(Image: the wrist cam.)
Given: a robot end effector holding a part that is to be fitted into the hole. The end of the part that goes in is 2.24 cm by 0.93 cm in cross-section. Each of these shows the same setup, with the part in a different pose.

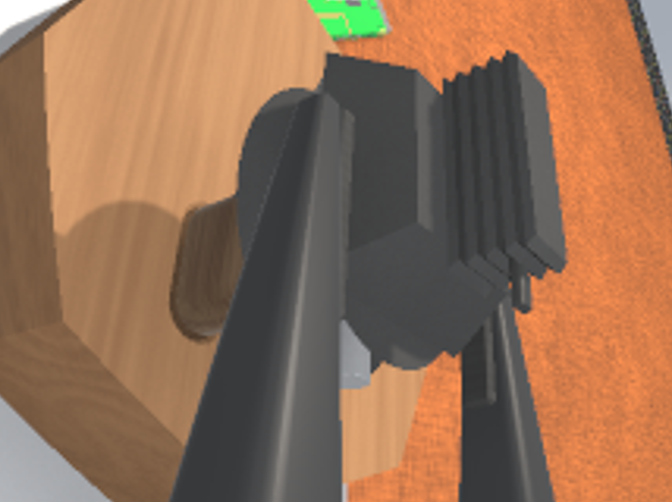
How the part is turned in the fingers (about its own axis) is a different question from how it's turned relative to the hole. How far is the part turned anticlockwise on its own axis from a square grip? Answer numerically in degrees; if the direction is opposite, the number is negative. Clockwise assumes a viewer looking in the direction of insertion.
0
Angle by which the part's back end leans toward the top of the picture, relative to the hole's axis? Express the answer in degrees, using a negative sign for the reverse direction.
0
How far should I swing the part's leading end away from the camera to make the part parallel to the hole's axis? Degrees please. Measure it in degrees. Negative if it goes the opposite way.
0
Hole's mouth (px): [201, 271]
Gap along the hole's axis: 0 mm

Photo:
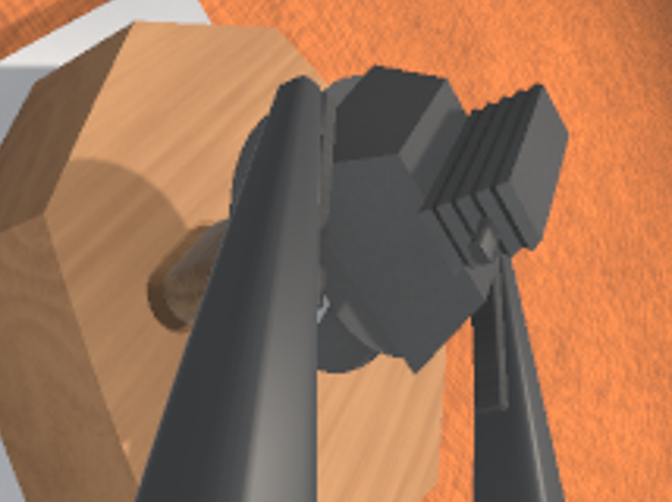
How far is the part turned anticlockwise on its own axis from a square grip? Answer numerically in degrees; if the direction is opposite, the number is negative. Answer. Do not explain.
-30
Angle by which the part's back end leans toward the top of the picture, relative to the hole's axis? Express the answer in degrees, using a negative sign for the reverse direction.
0
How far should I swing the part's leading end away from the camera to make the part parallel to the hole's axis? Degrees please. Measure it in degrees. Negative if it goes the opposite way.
0
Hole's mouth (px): [194, 274]
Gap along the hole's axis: 2 mm

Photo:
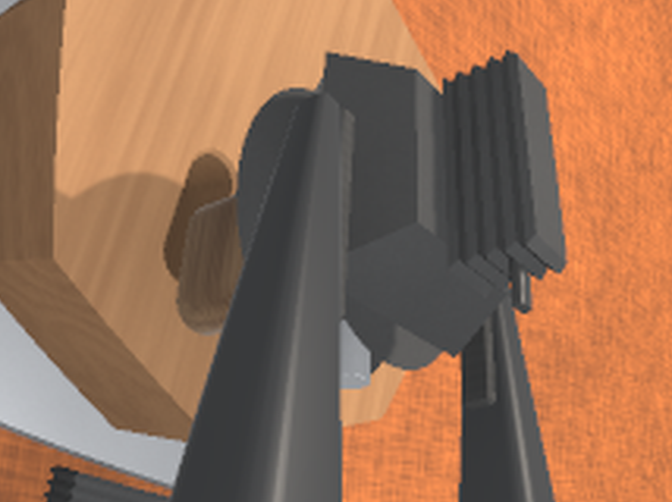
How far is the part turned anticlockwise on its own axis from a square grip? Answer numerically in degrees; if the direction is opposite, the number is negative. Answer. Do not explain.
0
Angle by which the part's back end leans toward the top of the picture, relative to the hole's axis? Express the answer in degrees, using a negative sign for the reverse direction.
10
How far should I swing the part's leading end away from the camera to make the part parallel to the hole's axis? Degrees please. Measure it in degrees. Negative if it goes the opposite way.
7
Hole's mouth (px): [202, 216]
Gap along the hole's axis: 4 mm
